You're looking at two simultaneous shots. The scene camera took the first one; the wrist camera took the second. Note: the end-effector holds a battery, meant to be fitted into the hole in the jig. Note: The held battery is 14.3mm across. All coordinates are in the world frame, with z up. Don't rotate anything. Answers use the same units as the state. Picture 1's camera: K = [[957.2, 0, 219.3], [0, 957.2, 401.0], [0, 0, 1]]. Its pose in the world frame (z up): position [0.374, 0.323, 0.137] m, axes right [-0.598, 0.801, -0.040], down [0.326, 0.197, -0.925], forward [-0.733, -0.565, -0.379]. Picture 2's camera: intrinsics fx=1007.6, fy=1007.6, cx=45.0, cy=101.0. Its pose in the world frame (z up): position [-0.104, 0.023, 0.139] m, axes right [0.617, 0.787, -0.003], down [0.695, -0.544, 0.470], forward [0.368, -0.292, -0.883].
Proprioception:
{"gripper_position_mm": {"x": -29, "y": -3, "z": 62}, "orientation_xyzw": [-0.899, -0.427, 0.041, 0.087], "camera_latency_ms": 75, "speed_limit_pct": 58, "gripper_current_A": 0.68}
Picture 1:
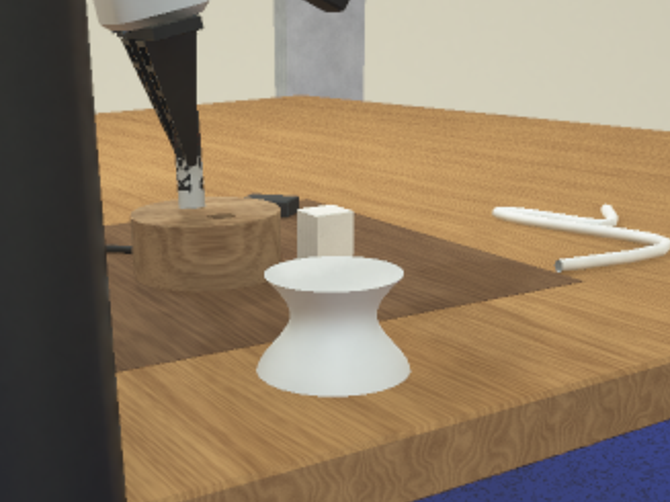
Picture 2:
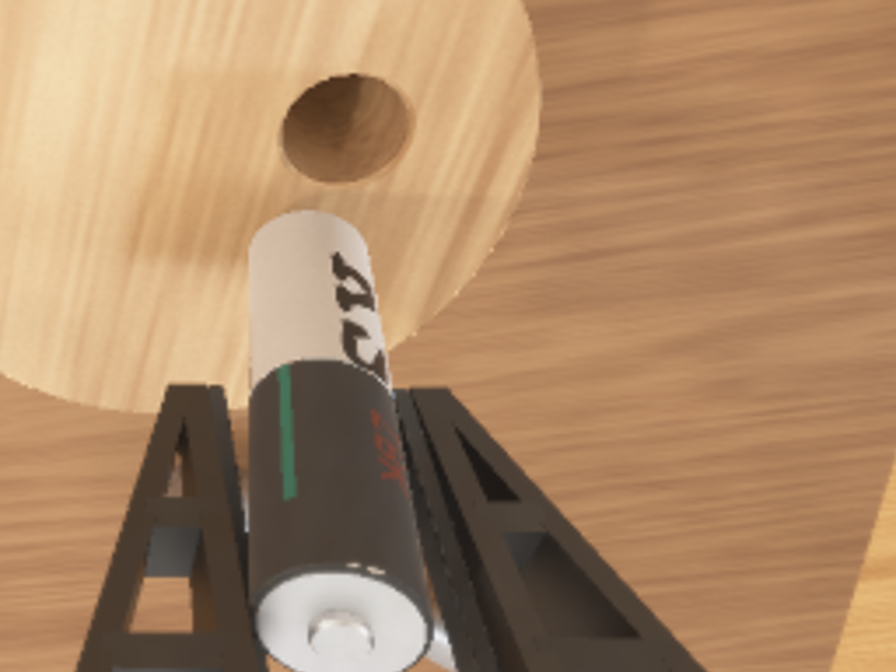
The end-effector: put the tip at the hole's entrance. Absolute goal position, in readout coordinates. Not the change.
{"x": -38, "y": 9, "z": 57}
